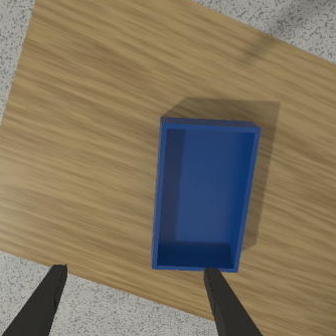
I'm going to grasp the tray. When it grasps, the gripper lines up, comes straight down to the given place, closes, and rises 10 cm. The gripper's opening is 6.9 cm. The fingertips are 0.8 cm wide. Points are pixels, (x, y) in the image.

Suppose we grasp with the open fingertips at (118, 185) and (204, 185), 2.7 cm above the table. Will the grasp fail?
Yes.
